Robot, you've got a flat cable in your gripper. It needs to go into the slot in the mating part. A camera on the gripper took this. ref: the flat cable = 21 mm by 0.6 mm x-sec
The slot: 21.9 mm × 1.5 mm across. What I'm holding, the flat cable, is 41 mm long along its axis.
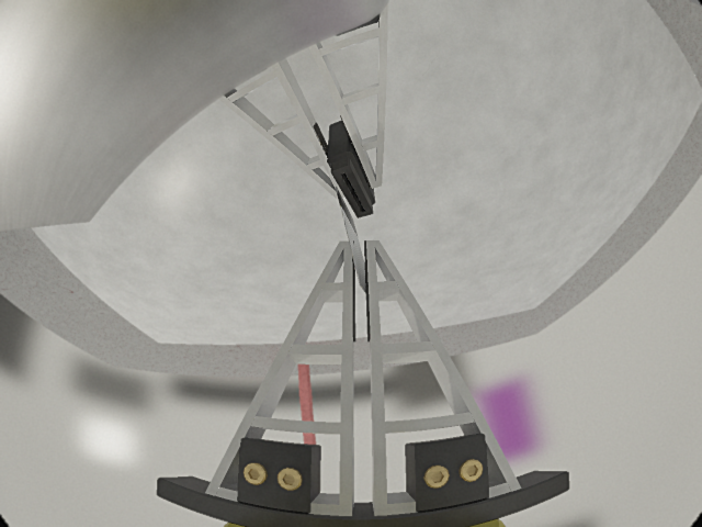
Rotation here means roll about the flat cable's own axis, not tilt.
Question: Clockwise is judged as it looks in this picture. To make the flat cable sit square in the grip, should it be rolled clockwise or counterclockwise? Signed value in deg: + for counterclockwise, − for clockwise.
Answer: -15
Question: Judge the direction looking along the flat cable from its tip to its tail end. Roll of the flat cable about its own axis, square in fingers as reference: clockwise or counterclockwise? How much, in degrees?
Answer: clockwise, 15°
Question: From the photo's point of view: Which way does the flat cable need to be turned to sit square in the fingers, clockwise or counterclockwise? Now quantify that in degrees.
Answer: clockwise, 15°
